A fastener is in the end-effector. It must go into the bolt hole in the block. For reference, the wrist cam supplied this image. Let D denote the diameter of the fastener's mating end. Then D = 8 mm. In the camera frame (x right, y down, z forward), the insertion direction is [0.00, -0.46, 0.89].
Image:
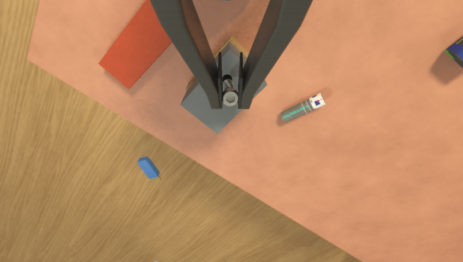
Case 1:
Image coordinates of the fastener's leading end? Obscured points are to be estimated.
(227, 83)
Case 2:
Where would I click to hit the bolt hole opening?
(227, 79)
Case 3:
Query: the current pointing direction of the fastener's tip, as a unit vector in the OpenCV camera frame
[-0.06, -0.43, 0.90]
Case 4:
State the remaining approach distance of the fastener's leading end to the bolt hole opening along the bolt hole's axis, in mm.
Can't tell exactly from this far: probably 0 to 17 mm. A closer look would help.
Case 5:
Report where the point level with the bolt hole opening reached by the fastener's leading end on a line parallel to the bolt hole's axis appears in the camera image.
(228, 80)
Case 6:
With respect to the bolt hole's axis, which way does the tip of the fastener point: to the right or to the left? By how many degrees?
3.2 degrees left
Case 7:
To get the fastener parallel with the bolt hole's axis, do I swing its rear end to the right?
No
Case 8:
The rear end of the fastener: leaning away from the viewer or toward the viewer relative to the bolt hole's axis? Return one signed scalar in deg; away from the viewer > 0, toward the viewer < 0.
-1.9
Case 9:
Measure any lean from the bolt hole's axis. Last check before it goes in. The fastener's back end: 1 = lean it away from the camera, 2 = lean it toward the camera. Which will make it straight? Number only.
1
